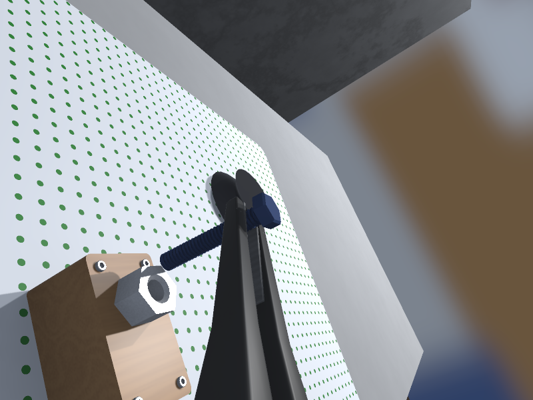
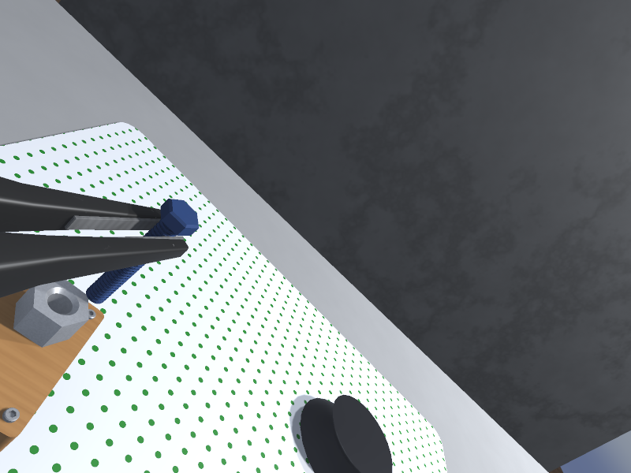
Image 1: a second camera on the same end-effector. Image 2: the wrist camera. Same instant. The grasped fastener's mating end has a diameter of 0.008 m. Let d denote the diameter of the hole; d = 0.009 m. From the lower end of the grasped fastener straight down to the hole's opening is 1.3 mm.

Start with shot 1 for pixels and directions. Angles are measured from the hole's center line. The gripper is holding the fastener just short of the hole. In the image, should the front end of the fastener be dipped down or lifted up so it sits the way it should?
down

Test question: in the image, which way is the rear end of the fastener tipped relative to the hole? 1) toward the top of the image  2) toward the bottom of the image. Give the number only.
2

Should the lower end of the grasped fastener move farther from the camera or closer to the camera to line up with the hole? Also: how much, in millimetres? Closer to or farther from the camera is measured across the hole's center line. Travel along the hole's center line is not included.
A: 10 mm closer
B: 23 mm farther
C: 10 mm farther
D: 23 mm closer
A

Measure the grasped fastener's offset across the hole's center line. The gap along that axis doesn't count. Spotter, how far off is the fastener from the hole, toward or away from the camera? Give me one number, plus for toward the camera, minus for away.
-10 mm

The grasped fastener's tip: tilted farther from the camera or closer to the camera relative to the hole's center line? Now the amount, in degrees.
1° closer

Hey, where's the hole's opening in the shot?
(158, 288)

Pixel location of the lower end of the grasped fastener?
(165, 262)

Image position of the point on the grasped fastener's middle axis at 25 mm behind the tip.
(213, 238)

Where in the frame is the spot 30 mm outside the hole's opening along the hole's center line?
(217, 257)

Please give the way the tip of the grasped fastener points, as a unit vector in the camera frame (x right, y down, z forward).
[-0.85, 0.44, 0.30]

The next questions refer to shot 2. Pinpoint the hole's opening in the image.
(62, 301)

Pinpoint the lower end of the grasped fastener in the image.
(95, 295)

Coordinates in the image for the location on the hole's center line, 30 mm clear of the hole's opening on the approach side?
(111, 250)

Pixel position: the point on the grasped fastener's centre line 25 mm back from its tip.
(135, 258)

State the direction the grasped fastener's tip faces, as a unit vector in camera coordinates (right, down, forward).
[-0.74, 0.59, 0.32]

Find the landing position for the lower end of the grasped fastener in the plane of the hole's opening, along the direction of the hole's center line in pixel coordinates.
(93, 297)

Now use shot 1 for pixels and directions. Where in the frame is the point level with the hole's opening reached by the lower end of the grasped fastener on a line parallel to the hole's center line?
(163, 263)

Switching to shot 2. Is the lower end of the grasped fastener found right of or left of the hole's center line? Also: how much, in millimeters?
7 mm right
